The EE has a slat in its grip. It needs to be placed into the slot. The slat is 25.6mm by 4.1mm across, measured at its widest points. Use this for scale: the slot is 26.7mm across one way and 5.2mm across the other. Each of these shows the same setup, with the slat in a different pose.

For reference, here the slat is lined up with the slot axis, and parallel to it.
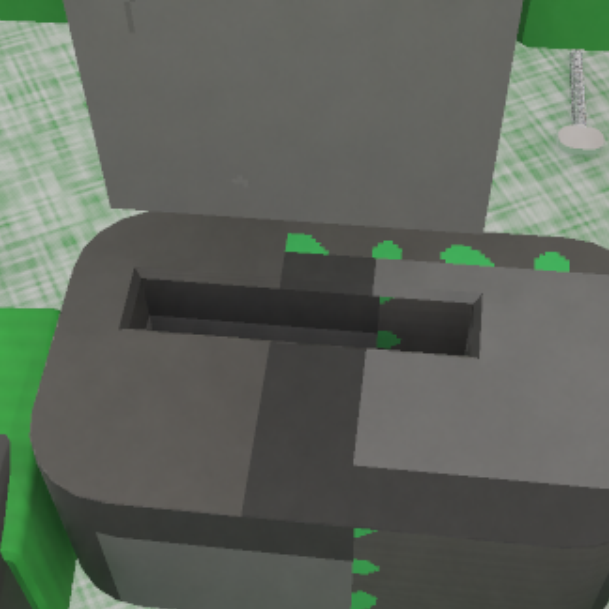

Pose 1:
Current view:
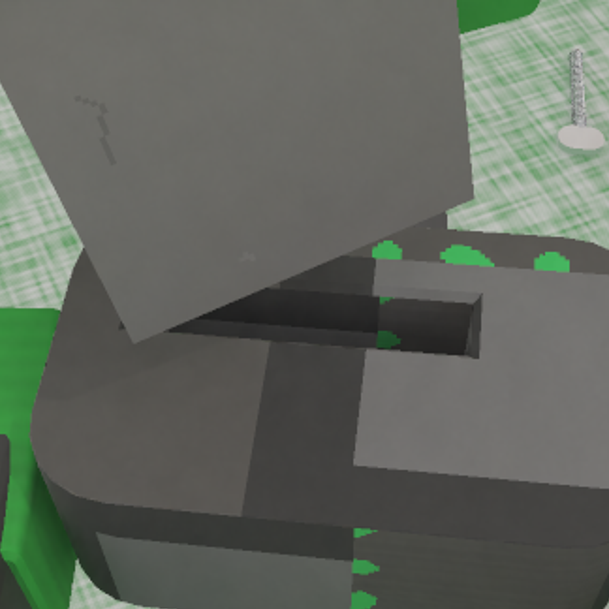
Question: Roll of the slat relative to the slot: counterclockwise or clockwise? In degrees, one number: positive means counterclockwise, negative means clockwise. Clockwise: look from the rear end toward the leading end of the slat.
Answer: +28
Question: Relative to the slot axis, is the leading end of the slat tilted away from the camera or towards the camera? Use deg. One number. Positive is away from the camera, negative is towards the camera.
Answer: -1
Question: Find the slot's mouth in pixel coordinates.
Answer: [300, 311]

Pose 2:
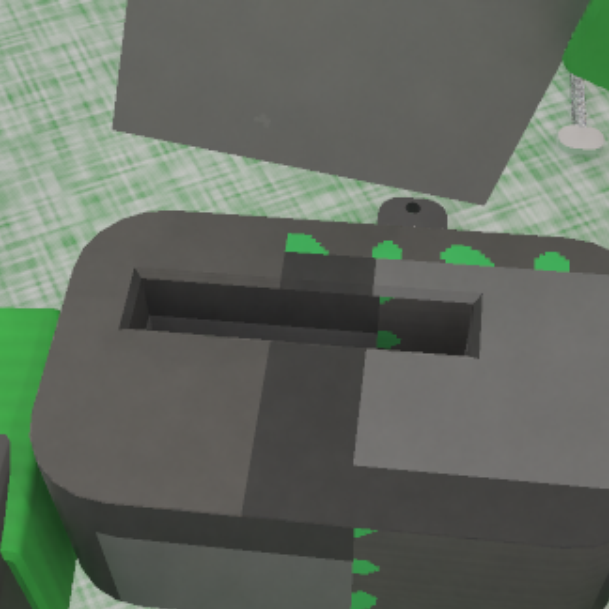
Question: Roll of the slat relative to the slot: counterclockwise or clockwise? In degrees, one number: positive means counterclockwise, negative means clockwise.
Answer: +4
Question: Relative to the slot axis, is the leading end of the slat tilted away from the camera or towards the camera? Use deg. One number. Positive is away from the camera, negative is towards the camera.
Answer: +1
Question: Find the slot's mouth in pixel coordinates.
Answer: [300, 311]

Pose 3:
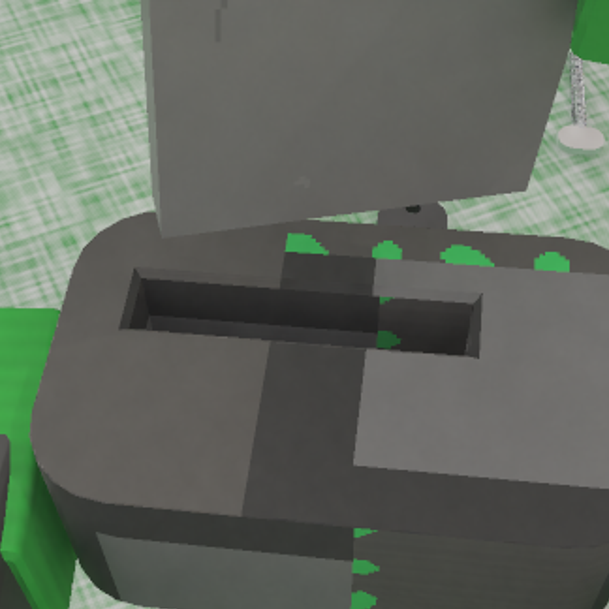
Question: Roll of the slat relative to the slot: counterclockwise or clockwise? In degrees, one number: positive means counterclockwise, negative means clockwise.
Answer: +20
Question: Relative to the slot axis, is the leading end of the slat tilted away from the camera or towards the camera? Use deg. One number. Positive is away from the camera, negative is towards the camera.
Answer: -2
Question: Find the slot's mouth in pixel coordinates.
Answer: [300, 311]

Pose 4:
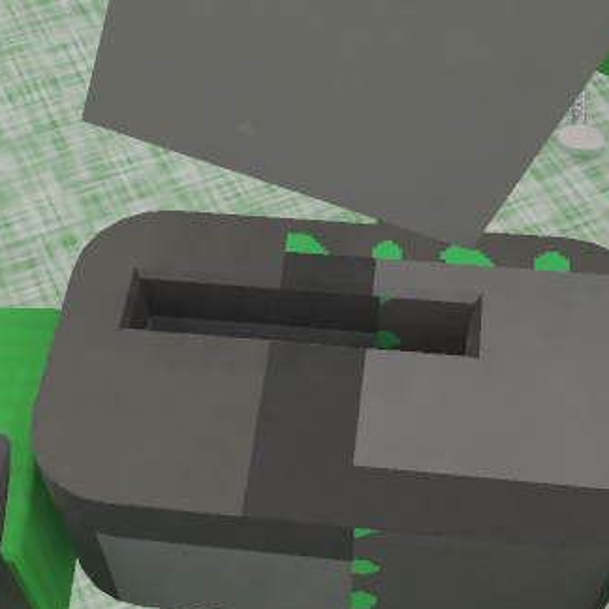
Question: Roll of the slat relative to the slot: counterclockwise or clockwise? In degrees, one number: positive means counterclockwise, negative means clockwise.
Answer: 0
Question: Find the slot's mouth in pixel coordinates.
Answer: [300, 311]

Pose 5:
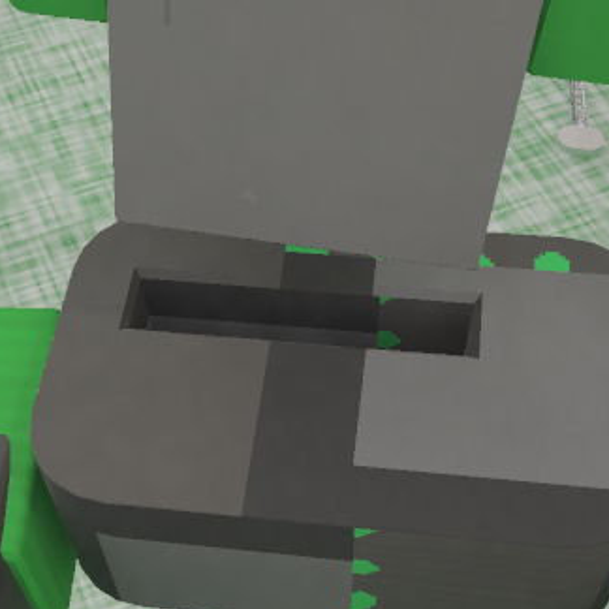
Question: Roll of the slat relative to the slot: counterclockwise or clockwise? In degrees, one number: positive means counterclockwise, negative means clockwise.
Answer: -1
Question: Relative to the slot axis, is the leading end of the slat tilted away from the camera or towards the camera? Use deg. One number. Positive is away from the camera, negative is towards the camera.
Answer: -12
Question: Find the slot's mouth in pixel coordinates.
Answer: [300, 311]

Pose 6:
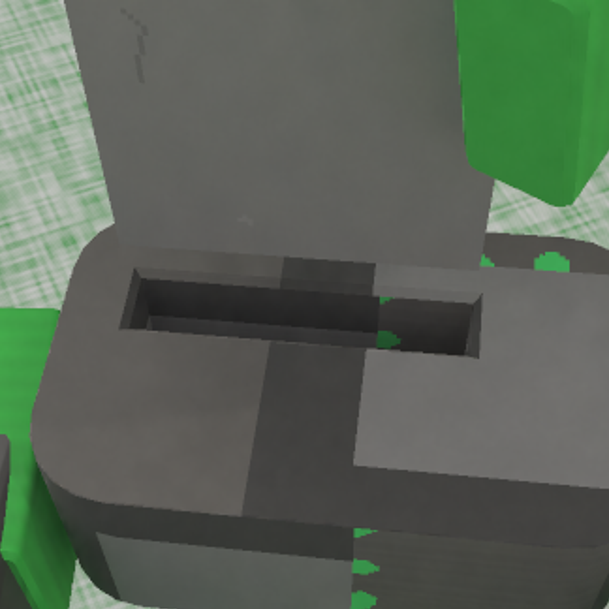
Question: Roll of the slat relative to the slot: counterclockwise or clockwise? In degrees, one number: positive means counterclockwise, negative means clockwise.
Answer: 0
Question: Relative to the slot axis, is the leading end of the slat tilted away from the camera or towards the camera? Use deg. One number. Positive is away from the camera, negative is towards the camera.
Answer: 0
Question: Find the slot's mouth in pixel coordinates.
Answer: [300, 311]
